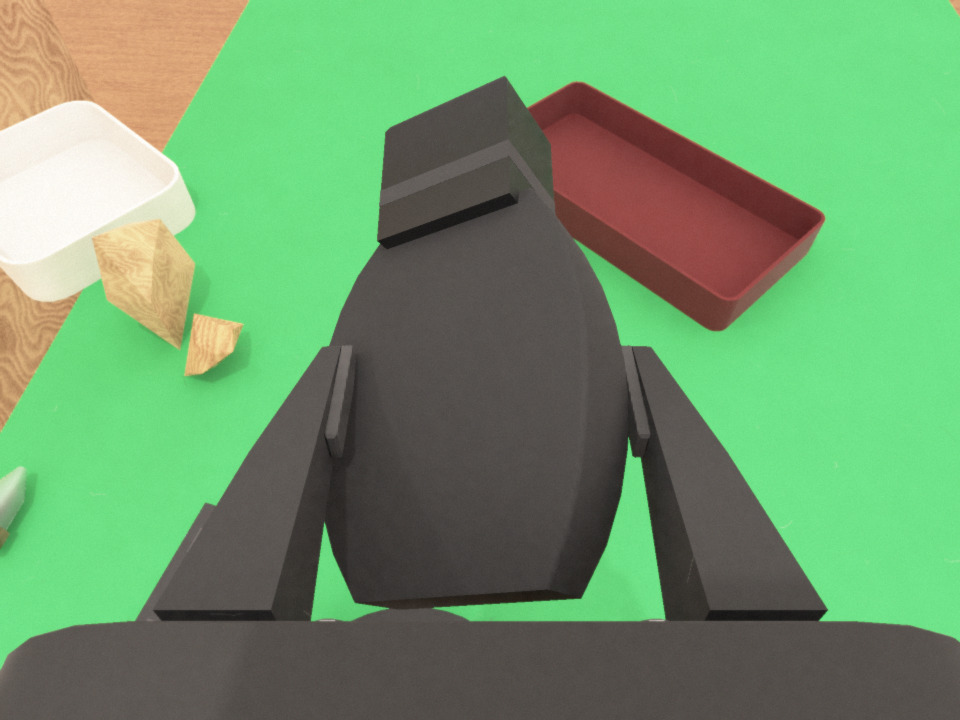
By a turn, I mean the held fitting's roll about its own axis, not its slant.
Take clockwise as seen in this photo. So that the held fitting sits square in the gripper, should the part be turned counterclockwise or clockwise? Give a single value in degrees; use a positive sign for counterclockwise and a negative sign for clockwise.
-30
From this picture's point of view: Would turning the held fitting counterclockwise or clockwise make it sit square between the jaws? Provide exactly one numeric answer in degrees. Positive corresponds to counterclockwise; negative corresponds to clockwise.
-30
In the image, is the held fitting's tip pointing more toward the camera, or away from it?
away
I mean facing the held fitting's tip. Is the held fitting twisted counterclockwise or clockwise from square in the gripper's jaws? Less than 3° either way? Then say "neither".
clockwise
